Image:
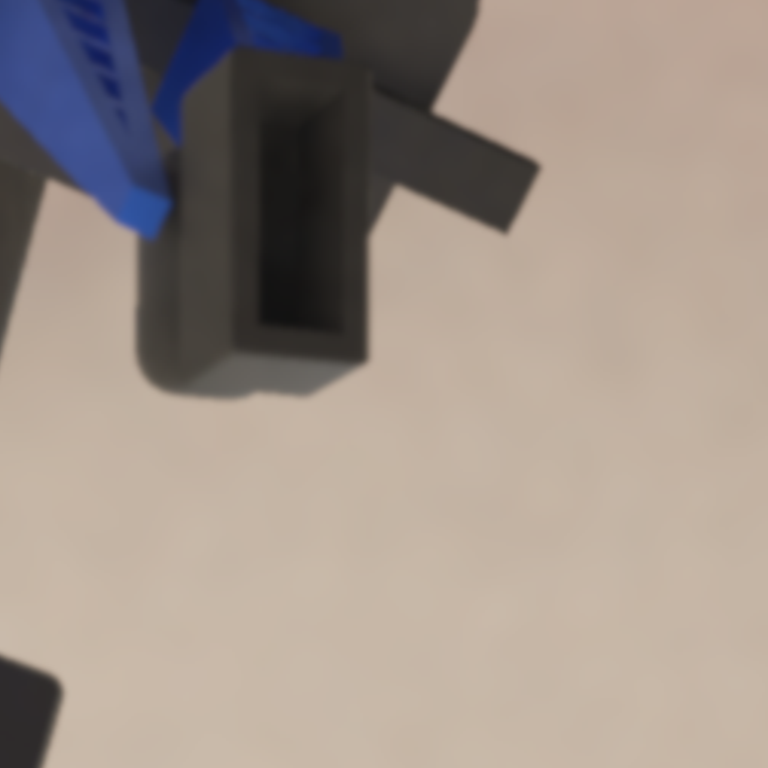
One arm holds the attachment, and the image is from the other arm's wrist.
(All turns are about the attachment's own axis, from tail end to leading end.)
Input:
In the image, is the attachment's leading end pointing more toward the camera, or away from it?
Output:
toward
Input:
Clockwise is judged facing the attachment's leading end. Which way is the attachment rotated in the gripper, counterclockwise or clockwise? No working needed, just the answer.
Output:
counterclockwise
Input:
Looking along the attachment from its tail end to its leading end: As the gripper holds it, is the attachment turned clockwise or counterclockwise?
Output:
clockwise
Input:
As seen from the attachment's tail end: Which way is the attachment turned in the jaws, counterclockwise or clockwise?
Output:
clockwise
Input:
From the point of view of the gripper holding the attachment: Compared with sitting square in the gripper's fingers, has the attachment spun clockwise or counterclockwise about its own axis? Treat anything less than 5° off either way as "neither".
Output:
clockwise
